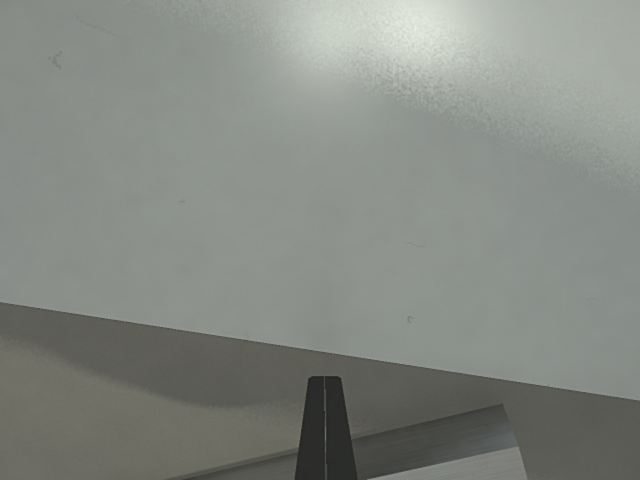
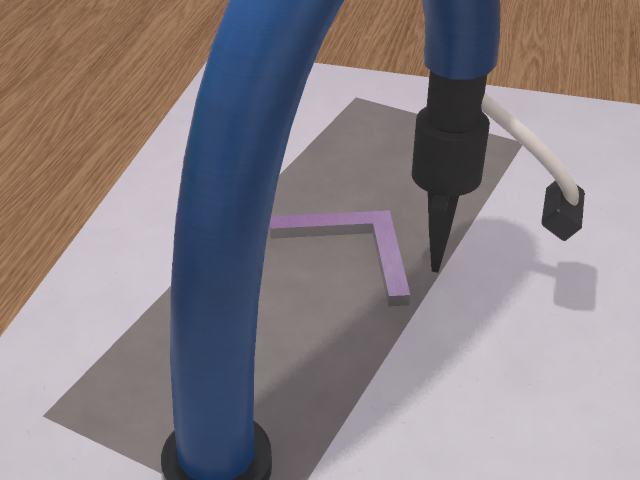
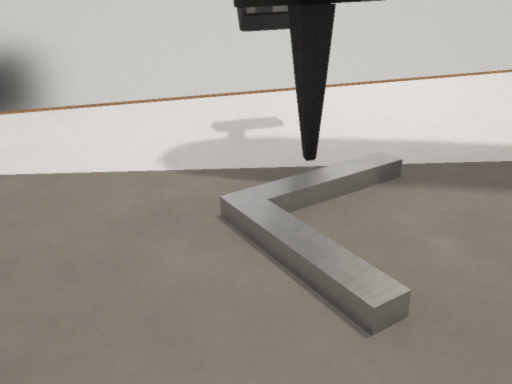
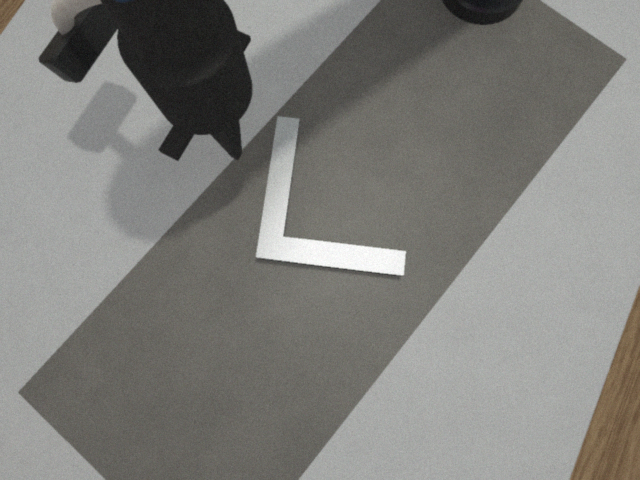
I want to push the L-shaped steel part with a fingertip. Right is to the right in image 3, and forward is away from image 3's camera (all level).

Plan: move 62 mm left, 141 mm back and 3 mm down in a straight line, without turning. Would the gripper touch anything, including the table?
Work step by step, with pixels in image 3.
Path of the gripper's tip: (309, 159) to (215, 264)
Height above the table: 7 mm to 4 mm
After 49 mm, a finger hits the L-shaped steel part at (295, 175).
Answer: Yes.
